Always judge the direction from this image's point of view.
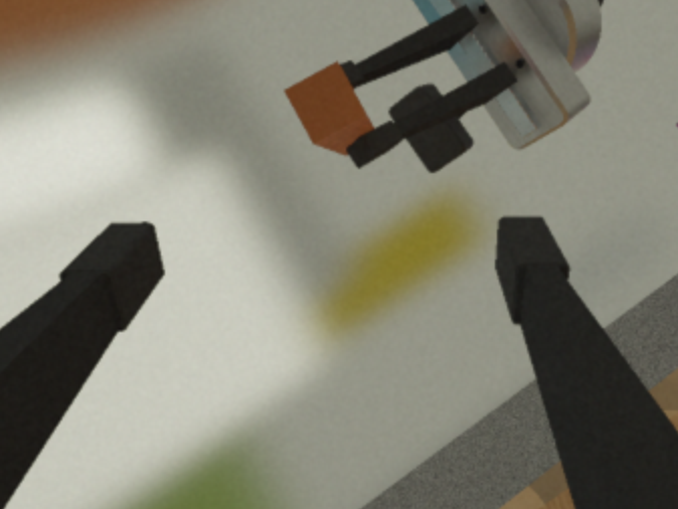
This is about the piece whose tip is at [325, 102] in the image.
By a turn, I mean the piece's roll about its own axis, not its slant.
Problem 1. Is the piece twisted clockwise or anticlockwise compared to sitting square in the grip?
clockwise
